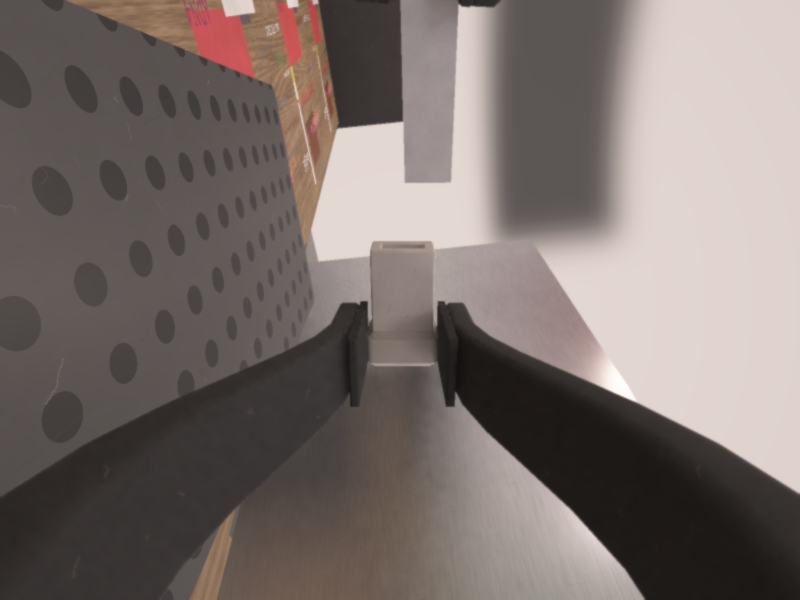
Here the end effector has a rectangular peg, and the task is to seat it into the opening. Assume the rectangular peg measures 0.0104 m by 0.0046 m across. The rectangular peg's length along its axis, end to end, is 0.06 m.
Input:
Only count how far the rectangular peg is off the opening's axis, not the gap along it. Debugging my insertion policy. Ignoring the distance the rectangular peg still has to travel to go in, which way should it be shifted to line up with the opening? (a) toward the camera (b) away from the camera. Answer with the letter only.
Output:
b
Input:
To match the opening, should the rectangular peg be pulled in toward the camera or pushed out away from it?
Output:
Pushed out
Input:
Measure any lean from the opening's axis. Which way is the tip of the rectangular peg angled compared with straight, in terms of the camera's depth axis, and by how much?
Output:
Away from the camera, 12°
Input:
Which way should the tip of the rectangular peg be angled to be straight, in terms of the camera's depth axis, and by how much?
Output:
Toward the camera, 12°
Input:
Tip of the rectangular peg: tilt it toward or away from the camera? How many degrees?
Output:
Toward, 12°
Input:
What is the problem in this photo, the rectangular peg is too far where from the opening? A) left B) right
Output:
B
